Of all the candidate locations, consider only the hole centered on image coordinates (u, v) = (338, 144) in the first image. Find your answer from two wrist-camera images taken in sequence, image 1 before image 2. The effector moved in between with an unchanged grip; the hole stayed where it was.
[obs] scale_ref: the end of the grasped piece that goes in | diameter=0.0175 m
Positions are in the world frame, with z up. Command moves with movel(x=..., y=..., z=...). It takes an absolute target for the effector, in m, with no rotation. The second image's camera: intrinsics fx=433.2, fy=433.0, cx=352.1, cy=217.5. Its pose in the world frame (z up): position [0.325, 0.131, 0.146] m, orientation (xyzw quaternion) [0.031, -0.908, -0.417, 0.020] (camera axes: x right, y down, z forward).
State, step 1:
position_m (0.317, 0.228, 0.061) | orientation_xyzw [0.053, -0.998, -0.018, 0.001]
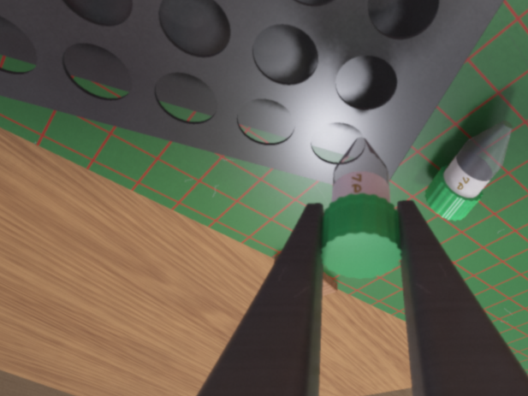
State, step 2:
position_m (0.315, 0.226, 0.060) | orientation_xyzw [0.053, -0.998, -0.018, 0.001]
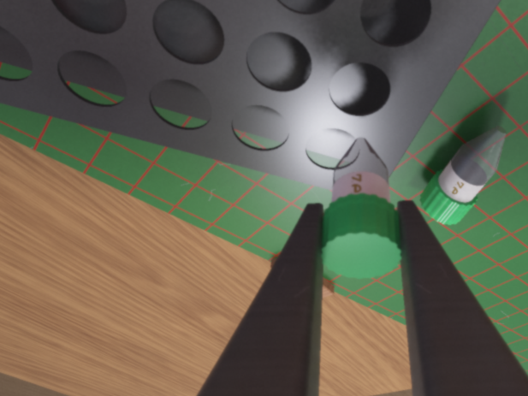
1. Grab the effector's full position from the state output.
(0.315, 0.226, 0.060)

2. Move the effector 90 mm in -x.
movel(x=0.225, y=0.226, z=0.060)

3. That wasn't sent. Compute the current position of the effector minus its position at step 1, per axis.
(-0.002, -0.002, -0.001)
